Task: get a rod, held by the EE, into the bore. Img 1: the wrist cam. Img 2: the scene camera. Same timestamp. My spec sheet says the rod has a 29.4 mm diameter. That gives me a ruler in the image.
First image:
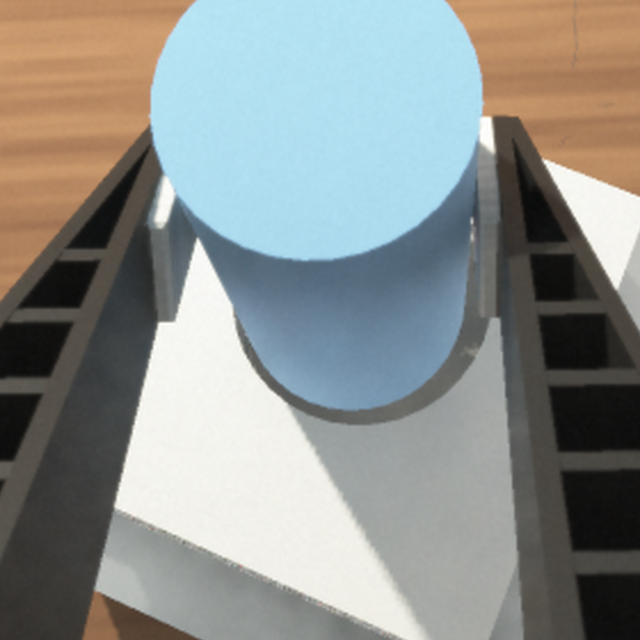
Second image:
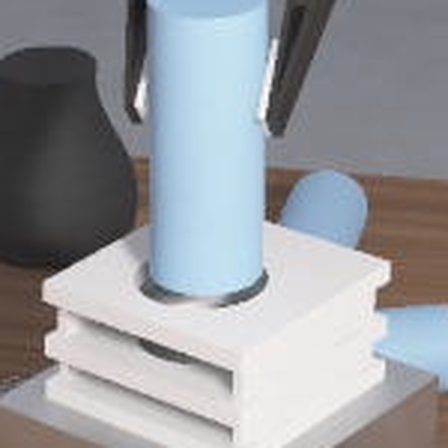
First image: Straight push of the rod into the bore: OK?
Yes. It's lined up and straight, so slide it straight in.
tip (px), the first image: (354, 296)
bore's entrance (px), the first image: (362, 290)
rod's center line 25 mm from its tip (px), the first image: (345, 246)
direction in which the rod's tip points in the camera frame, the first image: [-0.01, 0.44, 0.90]
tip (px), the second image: (206, 269)
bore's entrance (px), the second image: (201, 278)
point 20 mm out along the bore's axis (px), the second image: (201, 208)
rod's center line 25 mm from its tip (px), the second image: (206, 181)
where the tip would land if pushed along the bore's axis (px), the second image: (206, 276)
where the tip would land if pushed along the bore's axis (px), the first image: (355, 300)
